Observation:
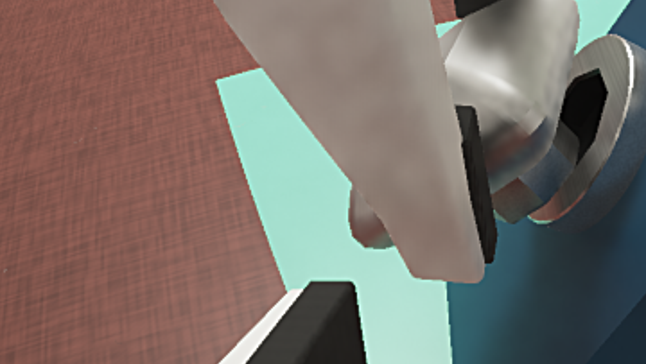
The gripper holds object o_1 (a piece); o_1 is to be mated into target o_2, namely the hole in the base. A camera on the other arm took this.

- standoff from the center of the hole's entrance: 4.4 mm
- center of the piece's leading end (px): [537, 181]
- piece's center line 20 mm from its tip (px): [469, 114]
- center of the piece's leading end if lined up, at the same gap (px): [552, 118]

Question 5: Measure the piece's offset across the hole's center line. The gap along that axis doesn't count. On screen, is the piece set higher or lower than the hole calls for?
lower
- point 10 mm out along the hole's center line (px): [529, 108]
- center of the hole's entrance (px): [570, 126]

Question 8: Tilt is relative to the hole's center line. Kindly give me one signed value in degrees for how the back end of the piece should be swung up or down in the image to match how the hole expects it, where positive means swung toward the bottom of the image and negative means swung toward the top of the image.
+21°

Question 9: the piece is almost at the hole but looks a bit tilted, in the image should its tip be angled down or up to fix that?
its tip should be angled up.

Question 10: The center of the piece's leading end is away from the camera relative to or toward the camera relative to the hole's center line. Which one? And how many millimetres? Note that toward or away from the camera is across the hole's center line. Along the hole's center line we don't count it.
toward, 5.9 mm

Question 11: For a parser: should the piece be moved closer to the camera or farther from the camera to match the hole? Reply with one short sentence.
It should be moved farther from the camera.
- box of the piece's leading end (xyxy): [498, 142, 578, 223]
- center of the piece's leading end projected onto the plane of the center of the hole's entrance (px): [556, 189]
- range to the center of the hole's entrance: 17.5 cm
